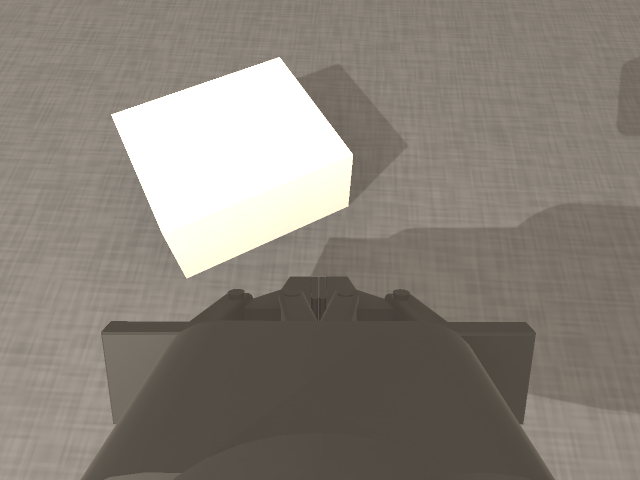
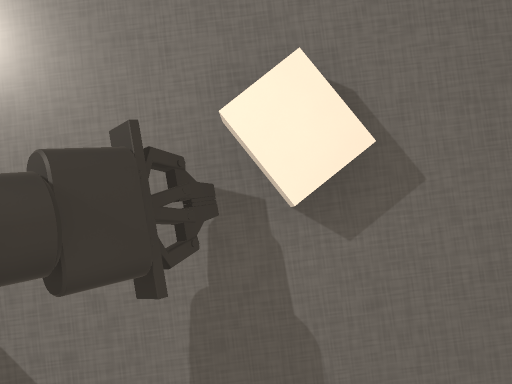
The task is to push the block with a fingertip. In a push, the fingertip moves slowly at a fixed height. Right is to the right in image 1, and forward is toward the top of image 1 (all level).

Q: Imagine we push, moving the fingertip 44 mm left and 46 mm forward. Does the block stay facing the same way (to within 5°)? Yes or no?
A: No

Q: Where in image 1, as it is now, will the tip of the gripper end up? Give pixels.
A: [198, 176]

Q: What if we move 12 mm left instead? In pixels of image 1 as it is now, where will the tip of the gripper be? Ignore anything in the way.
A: [281, 290]

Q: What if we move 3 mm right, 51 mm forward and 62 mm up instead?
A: [330, 14]
